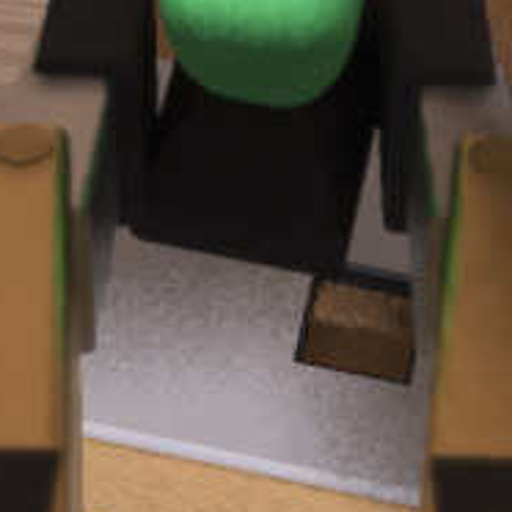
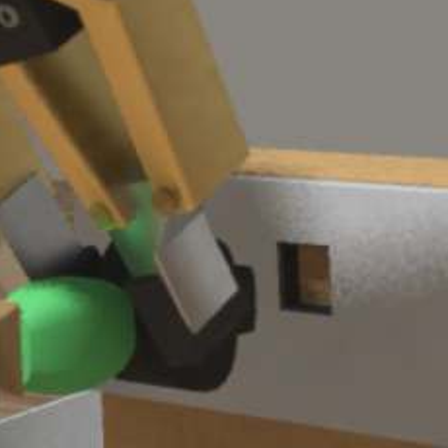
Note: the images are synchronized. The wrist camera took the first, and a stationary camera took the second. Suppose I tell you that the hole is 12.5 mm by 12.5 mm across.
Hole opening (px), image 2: [304, 278]
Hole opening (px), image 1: [362, 319]
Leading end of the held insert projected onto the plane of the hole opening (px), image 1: [268, 322]
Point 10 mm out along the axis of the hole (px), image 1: [367, 284]
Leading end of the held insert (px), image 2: [242, 292]
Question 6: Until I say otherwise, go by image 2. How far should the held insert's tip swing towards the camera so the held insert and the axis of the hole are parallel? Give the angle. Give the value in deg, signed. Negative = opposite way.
0
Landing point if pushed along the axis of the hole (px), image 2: [344, 268]
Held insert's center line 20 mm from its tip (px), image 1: [269, 114]
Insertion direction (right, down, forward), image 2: [0.64, -0.05, 0.77]
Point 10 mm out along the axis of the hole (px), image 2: [270, 286]
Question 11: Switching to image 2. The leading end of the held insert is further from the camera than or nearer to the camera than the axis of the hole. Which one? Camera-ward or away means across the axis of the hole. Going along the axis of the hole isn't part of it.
Nearer
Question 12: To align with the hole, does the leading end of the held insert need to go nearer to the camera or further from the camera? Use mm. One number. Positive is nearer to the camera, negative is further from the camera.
-11.0
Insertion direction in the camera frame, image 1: [-0.04, 0.49, 0.87]
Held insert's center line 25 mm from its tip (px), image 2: [145, 315]
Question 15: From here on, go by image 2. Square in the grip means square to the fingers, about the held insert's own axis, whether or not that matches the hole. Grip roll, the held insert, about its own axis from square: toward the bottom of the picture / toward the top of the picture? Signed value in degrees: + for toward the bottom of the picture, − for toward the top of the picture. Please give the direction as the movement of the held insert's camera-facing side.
11
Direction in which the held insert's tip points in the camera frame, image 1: [-0.04, 0.49, 0.87]
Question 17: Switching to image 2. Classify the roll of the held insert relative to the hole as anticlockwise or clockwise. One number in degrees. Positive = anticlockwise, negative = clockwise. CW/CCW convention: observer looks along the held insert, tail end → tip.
0
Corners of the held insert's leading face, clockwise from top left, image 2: [228, 273], [255, 276], [256, 312], [229, 309]
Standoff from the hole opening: 29.1 mm
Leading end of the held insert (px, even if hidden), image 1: [269, 211]
